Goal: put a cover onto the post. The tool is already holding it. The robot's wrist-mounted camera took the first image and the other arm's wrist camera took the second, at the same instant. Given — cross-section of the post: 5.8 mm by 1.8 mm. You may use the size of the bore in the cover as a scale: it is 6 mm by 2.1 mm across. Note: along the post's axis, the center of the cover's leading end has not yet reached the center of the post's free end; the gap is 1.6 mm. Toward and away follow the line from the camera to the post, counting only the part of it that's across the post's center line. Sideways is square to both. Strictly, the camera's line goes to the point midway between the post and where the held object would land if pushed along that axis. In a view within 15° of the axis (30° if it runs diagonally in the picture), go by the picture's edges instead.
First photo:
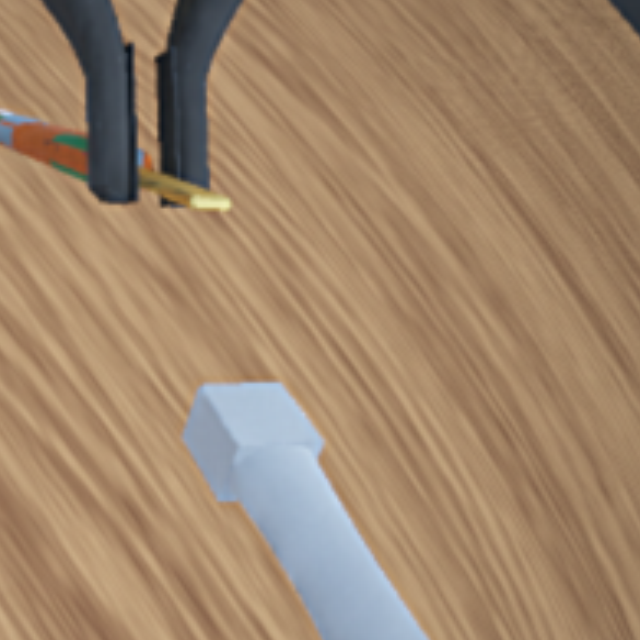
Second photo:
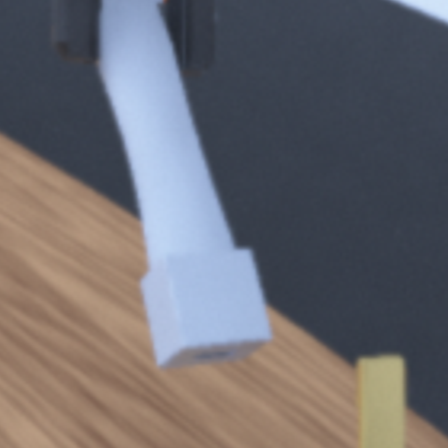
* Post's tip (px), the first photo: (212, 204)
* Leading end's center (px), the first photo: (231, 409)
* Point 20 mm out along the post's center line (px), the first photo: (299, 240)
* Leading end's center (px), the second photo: (215, 355)
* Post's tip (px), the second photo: (380, 357)
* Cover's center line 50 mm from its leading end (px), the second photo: (125, 28)
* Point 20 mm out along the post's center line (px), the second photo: (361, 154)
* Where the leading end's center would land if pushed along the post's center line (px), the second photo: (215, 367)
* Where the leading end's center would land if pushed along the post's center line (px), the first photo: (225, 404)
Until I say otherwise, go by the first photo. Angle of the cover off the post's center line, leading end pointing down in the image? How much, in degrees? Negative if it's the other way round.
-12
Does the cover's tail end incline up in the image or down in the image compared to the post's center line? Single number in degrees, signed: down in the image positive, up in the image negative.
12
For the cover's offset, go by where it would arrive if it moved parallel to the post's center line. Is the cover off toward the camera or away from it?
away
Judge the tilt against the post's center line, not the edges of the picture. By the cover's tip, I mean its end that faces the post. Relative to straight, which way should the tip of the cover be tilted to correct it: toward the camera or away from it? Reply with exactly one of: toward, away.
away
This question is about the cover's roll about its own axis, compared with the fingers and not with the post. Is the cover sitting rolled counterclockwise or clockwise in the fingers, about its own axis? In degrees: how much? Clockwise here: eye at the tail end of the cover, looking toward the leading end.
Clockwise, 2°
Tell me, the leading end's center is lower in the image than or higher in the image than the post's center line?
Lower
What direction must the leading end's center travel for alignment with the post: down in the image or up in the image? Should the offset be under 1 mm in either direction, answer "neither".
Up
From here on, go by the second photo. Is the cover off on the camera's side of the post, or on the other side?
the other side
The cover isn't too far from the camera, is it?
Yes, it is.
